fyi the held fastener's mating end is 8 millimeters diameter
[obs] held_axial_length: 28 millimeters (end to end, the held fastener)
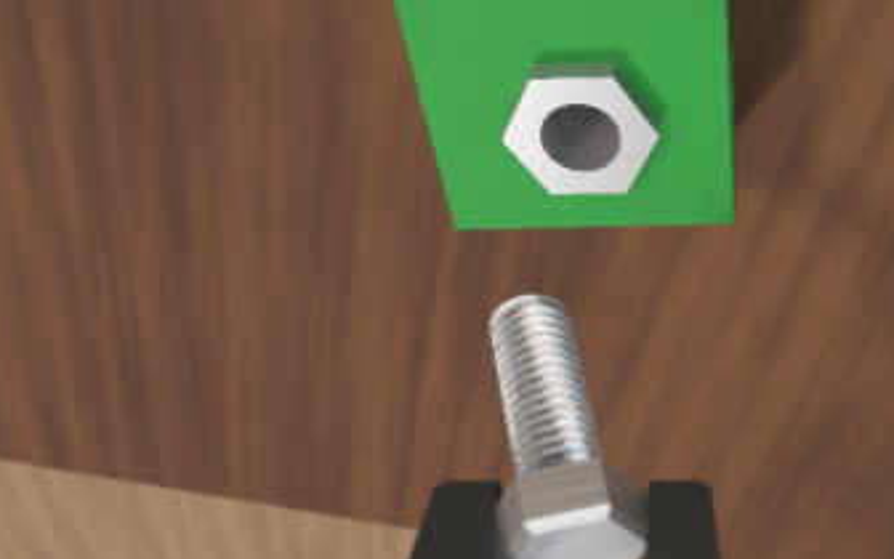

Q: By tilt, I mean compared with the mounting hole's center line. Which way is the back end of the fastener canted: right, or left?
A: It's canted right.
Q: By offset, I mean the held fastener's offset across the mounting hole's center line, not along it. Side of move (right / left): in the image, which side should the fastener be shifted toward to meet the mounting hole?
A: Right
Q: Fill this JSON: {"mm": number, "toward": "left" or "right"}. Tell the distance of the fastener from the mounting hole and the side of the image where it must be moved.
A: {"mm": 2.9, "toward": "right"}
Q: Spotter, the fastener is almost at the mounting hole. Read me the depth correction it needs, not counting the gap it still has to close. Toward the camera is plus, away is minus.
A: -1.9 mm
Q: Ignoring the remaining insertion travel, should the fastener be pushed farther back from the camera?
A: Yes.
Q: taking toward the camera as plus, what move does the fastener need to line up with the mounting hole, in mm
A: -1.9 mm
